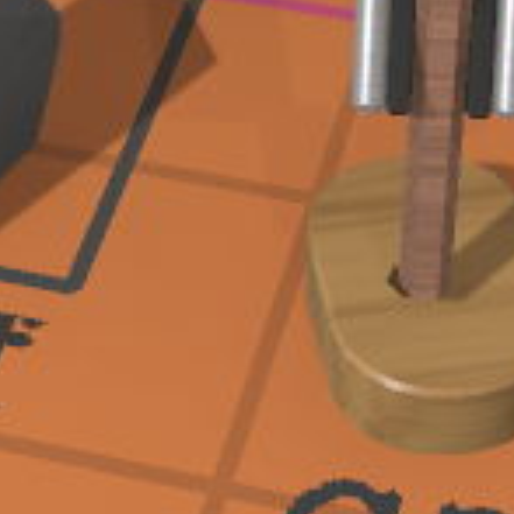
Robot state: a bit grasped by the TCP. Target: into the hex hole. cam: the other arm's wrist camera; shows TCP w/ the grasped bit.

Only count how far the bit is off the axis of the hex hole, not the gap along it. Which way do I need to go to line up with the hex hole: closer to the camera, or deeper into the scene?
Deeper into the scene.

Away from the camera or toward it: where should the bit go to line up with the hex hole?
Away from it

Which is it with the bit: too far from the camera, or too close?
Too close to the camera, 4.1 mm.

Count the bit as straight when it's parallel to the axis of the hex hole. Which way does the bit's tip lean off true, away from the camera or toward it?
Toward

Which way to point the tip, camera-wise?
Away from the camera.

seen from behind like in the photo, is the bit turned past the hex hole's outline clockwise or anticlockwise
clockwise

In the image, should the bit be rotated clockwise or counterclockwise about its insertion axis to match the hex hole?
counterclockwise

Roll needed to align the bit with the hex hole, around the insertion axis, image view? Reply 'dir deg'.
ccw 13

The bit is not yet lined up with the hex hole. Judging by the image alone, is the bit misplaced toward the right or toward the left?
Toward the right

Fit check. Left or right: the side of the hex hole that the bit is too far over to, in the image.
Right
